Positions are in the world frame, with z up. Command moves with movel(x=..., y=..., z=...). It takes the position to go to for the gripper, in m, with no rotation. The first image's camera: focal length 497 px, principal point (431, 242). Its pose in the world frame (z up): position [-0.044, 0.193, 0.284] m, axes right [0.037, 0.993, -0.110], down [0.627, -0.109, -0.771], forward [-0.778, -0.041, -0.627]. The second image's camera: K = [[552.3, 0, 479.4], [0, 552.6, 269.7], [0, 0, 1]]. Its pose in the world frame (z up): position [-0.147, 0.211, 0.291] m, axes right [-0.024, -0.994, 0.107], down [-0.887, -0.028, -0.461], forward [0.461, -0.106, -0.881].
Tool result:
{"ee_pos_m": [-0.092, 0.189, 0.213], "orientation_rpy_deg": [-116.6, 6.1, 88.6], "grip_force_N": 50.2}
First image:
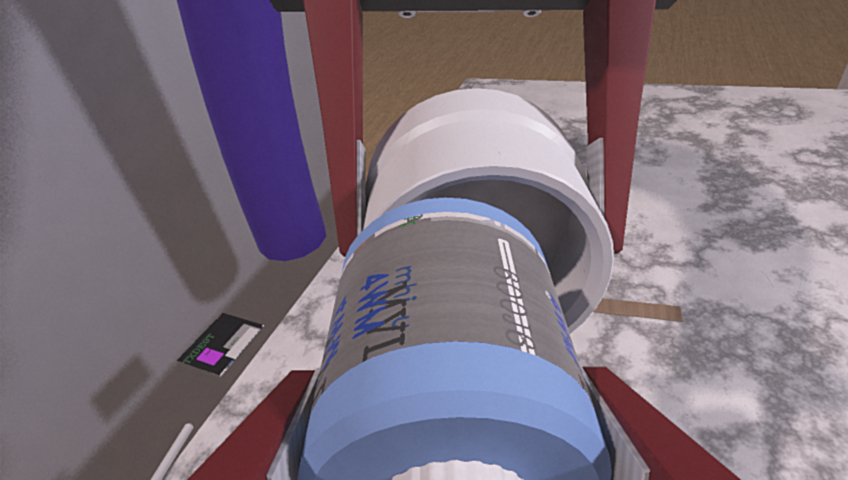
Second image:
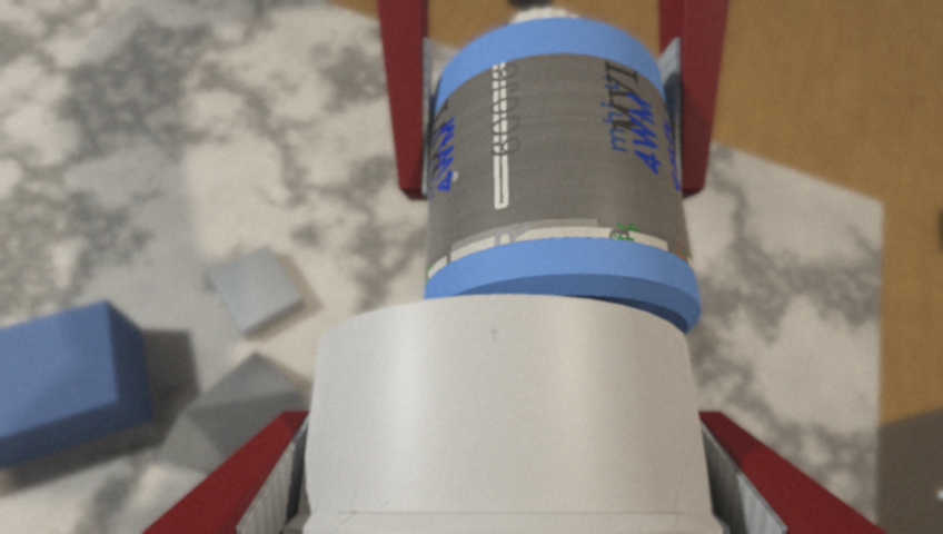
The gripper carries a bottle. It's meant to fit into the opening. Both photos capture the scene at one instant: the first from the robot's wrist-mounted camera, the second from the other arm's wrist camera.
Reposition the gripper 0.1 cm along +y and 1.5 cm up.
movel(x=-0.092, y=0.190, z=0.228)
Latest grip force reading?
50.2 N
